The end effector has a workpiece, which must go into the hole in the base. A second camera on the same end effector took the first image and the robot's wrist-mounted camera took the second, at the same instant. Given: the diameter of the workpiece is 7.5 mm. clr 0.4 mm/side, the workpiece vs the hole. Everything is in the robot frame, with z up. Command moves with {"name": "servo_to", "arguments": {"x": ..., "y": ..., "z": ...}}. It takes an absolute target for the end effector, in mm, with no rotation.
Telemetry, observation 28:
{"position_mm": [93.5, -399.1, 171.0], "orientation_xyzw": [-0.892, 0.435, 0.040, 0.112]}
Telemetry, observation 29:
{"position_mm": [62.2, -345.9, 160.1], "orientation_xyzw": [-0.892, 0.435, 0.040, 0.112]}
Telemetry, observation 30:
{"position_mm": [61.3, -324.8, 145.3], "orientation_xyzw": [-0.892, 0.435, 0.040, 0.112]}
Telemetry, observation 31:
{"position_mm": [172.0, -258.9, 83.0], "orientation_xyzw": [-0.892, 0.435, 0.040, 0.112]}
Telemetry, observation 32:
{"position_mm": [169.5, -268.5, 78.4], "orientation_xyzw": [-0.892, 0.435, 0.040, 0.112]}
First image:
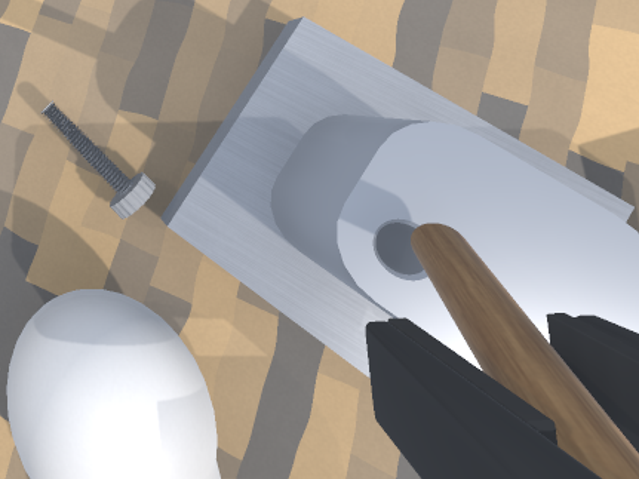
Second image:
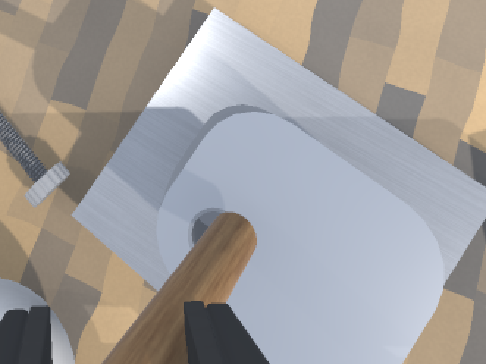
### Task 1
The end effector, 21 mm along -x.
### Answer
{"name": "servo_to", "arguments": {"x": 148.5, "y": -268.5, "z": 78.4}}
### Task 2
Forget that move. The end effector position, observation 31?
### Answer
[172.0, -258.9, 83.0]
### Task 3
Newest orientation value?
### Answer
[-0.892, 0.435, 0.040, 0.112]
